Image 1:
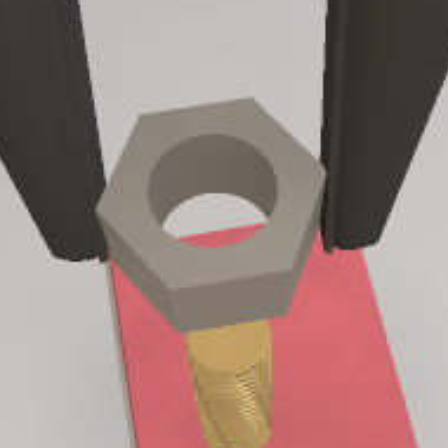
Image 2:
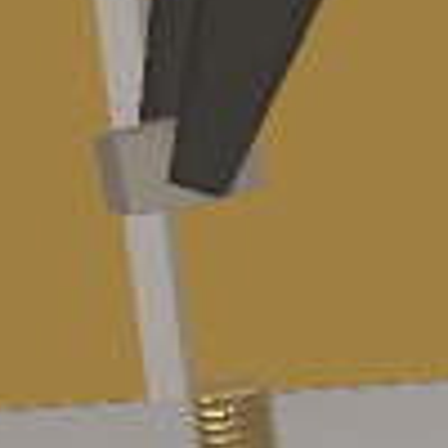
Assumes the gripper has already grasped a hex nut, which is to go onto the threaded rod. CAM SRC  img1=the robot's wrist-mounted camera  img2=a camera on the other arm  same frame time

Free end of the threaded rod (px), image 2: [229, 385]
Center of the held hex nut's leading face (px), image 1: [216, 243]
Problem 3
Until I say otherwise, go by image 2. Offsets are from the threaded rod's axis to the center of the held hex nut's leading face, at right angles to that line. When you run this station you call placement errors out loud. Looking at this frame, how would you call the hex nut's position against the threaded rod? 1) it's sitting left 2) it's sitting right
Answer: 1
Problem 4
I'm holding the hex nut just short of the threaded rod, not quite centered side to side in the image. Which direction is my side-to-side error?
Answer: Leftward.
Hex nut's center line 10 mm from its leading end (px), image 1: [213, 205]
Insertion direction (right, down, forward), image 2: [0.10, 0.96, 0.27]
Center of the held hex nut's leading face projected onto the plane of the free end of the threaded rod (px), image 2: [209, 387]
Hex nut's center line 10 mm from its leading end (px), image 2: [175, 143]
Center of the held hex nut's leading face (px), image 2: [186, 199]
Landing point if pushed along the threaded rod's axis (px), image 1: [227, 352]
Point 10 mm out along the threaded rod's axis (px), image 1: [225, 306]
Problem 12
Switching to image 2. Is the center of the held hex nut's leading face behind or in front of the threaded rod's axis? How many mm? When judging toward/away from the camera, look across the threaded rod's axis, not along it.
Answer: In front, 0.4 mm
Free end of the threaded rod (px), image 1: [227, 334]
